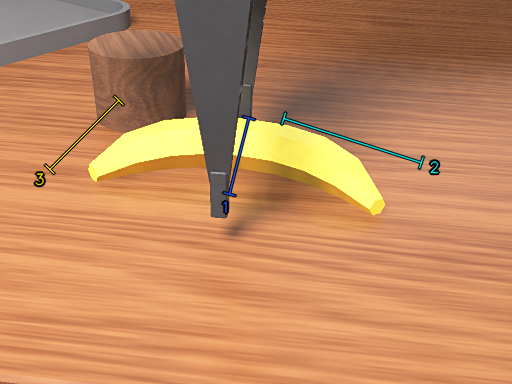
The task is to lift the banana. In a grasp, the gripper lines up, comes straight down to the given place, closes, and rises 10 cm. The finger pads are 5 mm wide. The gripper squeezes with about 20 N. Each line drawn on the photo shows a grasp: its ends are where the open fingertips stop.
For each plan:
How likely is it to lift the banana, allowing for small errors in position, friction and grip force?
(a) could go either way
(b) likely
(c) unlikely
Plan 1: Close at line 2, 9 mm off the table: c
